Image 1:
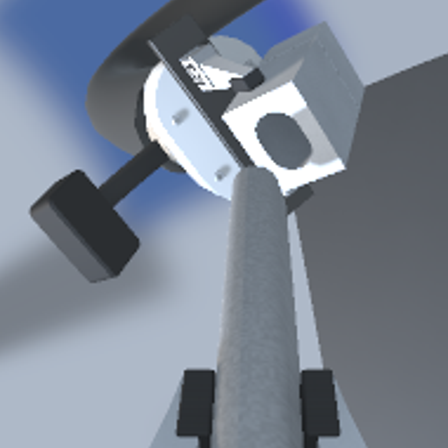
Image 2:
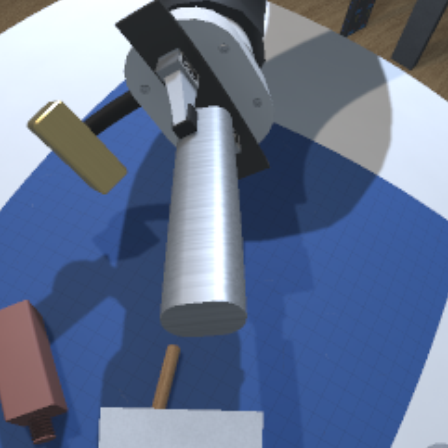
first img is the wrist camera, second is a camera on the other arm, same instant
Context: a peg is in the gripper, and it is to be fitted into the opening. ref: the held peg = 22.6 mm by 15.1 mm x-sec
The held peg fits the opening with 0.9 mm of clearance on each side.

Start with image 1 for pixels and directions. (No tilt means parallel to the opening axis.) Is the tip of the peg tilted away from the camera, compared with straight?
Yes
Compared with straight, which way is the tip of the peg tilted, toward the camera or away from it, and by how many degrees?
Away from the camera, 13.4°
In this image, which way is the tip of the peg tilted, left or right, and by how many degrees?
Left, 10.8 degrees
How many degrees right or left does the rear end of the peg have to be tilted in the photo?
10.8° left.
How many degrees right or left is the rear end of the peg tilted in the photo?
10.8° right.
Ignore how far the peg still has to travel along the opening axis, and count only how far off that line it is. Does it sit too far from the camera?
Yes.
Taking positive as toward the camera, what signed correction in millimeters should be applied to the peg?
+8 mm
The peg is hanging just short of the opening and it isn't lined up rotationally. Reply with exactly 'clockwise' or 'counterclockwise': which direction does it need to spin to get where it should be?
counterclockwise
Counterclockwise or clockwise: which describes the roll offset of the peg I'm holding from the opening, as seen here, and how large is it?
Clockwise, 13.4°.
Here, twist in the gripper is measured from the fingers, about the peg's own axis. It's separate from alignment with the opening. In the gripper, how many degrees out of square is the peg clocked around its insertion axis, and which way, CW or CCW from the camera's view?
19.1° CCW
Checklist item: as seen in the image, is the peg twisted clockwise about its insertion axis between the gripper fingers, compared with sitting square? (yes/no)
No
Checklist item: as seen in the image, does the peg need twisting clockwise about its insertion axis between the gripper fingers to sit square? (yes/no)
Yes
